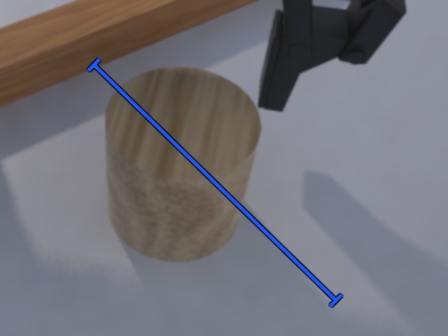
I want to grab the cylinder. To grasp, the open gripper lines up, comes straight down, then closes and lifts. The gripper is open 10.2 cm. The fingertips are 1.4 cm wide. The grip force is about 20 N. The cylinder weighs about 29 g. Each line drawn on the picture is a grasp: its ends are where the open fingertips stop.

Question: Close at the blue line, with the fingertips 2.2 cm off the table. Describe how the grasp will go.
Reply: It's held firmly, and lifts cleanly.
